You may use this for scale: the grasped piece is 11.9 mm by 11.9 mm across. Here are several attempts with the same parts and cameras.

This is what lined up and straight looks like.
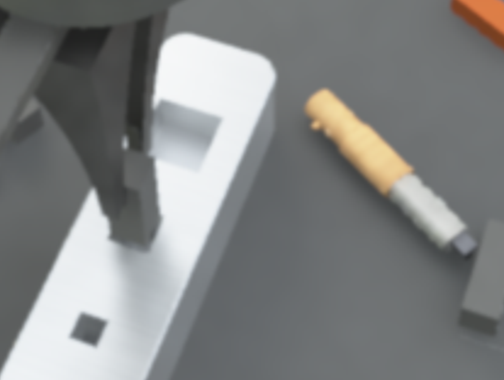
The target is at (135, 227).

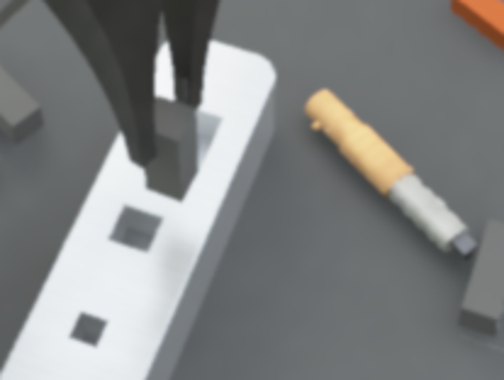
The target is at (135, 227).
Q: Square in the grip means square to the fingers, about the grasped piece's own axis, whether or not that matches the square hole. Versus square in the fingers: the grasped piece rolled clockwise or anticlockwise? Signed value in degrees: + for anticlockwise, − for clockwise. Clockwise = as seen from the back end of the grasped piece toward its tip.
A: 13
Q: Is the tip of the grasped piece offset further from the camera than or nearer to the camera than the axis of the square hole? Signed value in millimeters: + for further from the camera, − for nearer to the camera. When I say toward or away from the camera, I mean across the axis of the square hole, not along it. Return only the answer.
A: 2.0
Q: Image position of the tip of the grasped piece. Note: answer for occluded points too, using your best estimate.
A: (172, 180)
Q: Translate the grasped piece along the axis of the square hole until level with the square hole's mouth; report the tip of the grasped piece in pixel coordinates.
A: (175, 217)

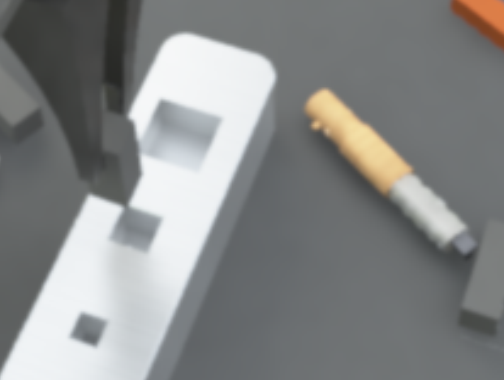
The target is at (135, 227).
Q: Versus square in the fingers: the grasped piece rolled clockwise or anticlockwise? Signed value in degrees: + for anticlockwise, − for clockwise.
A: 0
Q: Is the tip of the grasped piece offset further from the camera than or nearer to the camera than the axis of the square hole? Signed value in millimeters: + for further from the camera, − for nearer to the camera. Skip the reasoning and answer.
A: 3.4
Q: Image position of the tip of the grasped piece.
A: (117, 185)
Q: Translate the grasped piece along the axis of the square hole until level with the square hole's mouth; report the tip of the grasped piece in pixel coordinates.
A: (121, 219)

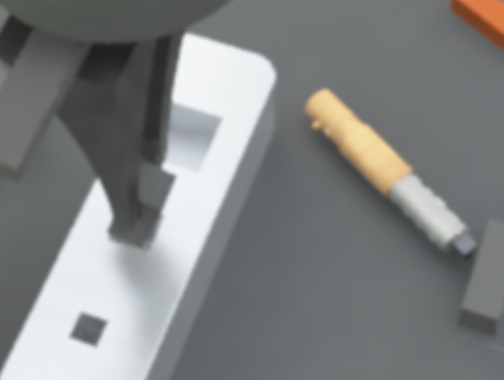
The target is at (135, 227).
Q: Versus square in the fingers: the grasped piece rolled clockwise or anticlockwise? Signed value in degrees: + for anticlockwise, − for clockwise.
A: 2
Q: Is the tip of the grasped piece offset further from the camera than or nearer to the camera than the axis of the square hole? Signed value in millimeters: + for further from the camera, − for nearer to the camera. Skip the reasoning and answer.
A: -2.0
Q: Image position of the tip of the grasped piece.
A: (131, 223)
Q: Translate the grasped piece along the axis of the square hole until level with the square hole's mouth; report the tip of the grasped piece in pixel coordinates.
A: (132, 234)

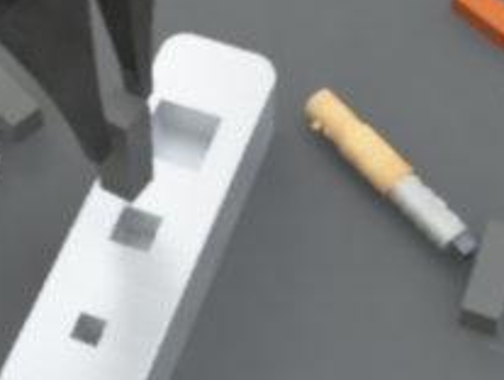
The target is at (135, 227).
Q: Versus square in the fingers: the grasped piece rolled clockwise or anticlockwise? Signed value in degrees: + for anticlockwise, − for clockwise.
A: 1
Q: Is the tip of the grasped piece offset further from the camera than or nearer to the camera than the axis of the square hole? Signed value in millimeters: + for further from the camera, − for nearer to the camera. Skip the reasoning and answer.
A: 4.1
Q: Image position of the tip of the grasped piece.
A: (127, 183)
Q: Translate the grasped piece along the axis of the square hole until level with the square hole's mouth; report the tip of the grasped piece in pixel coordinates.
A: (131, 216)

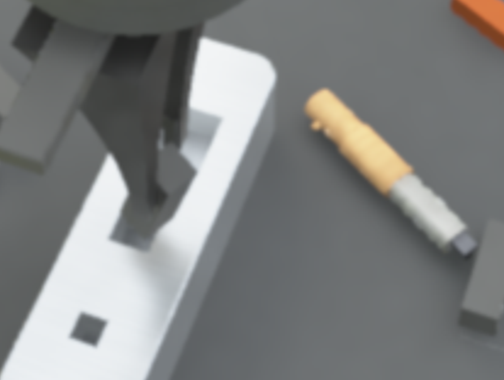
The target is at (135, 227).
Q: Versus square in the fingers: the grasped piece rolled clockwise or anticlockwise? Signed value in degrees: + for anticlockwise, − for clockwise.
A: -26
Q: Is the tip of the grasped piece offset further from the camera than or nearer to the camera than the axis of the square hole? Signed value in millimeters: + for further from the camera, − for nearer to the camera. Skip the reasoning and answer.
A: -1.8
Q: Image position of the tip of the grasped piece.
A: (146, 215)
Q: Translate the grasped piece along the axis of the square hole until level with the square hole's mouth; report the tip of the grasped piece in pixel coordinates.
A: (148, 231)

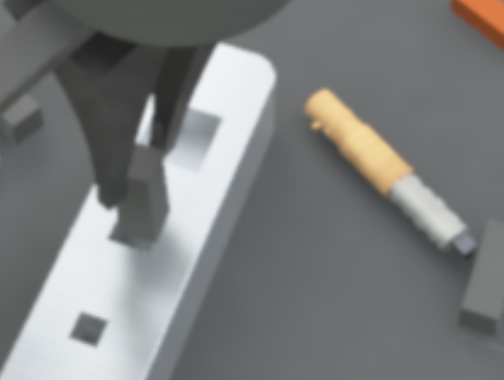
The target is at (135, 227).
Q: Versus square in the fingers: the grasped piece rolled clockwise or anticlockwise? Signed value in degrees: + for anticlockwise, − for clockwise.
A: 20
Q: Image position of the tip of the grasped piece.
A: (145, 221)
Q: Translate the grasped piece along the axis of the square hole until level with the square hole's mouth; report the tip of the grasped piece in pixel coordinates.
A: (146, 227)

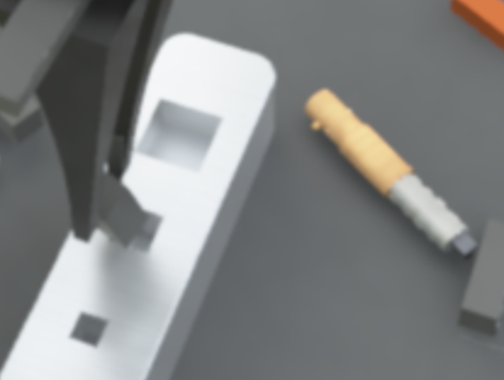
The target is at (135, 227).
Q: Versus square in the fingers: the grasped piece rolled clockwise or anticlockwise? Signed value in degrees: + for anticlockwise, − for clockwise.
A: -17
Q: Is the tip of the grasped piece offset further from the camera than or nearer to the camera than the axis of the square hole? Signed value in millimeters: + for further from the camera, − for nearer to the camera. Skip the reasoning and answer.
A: -0.2
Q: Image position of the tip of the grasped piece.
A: (122, 222)
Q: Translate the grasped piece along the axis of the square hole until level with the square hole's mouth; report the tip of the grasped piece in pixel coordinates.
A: (123, 230)
